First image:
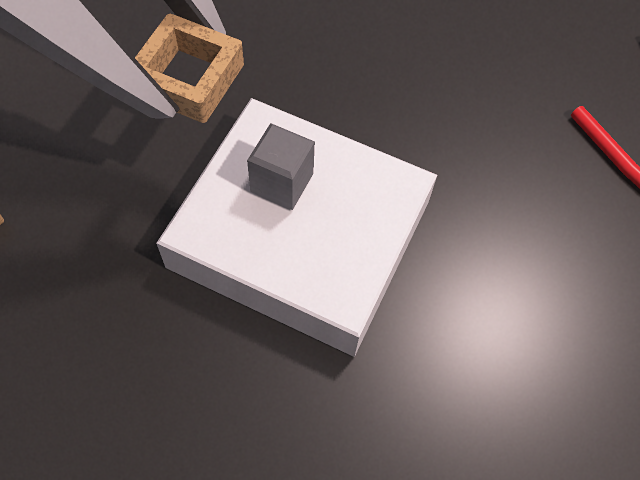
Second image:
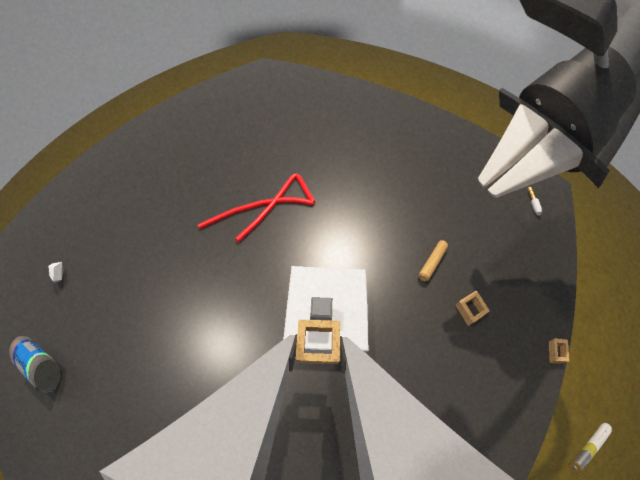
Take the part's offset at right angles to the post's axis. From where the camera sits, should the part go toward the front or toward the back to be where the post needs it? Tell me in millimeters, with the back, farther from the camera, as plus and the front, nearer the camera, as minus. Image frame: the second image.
+29 mm
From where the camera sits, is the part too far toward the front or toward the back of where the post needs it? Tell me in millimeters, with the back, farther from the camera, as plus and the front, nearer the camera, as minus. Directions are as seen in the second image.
-29 mm
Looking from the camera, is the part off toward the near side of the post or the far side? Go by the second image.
Near side
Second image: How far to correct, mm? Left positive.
-1 mm
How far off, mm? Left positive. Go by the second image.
1 mm
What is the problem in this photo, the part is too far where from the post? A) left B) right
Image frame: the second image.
A
